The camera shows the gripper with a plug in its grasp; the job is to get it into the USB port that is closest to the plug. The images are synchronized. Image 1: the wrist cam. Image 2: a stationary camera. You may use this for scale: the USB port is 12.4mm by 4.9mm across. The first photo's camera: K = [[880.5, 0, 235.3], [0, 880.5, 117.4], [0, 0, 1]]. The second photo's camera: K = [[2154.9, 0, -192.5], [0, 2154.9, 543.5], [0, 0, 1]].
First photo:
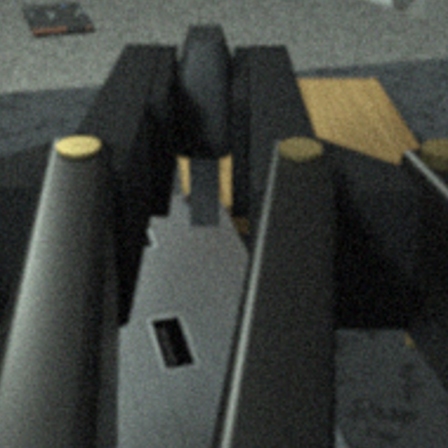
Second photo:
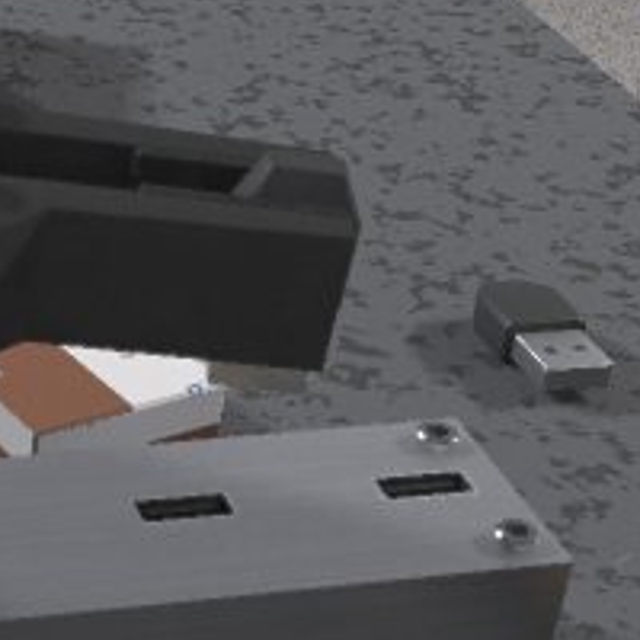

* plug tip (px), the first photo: (205, 209)
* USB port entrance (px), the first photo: (172, 342)
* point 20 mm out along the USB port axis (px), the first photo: (173, 240)
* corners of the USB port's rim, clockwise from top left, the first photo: (150, 320), (178, 316), (196, 365), (165, 370)
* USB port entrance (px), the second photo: (183, 507)
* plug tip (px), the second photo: (254, 382)
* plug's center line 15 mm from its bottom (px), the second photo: (281, 272)
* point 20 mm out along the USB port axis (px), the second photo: (203, 375)
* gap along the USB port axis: 0.0223 m
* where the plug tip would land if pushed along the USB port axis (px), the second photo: (230, 531)
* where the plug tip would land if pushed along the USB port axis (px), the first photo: (202, 320)
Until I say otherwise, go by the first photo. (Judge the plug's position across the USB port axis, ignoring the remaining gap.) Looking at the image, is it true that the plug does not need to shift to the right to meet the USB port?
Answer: Yes
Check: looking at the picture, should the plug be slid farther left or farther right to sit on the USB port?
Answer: Farther left
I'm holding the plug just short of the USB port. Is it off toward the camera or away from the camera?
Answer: It's off away from the camera.
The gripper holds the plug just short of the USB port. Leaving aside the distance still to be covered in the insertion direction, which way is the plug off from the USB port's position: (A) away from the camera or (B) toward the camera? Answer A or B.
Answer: A
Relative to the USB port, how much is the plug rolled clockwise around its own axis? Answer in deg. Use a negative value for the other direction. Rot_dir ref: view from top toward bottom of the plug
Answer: +17
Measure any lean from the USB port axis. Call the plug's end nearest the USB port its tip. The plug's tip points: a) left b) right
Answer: b
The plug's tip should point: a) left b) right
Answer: a
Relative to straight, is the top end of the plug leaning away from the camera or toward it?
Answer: It leans 4 degrees away from the camera.
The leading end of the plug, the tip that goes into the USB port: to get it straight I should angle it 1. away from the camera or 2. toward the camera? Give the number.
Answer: 1
